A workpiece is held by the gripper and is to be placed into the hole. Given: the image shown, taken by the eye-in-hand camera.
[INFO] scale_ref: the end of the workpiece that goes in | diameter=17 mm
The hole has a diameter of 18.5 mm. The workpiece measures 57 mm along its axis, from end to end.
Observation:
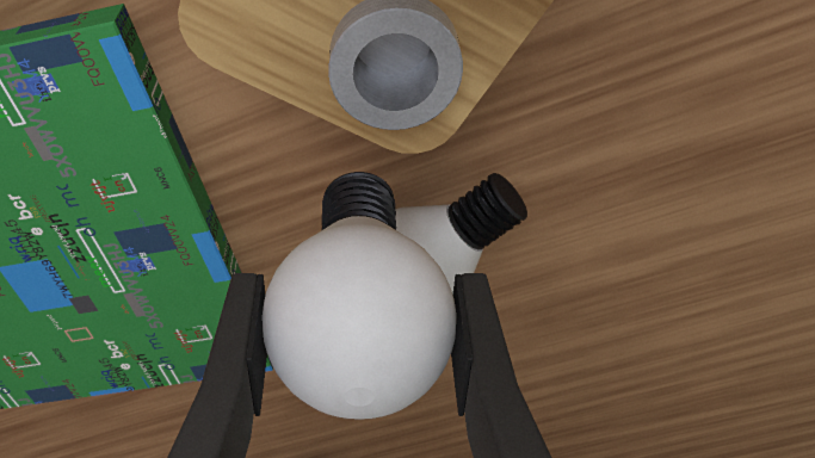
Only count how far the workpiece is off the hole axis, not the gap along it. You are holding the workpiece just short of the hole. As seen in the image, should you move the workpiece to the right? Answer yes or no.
Yes
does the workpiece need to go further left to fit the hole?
no
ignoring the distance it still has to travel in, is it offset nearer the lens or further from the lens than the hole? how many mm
further from the lens, 27.3 mm
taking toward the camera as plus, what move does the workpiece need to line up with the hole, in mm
+27.3 mm
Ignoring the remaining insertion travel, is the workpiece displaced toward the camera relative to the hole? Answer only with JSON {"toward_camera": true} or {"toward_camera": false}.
{"toward_camera": false}
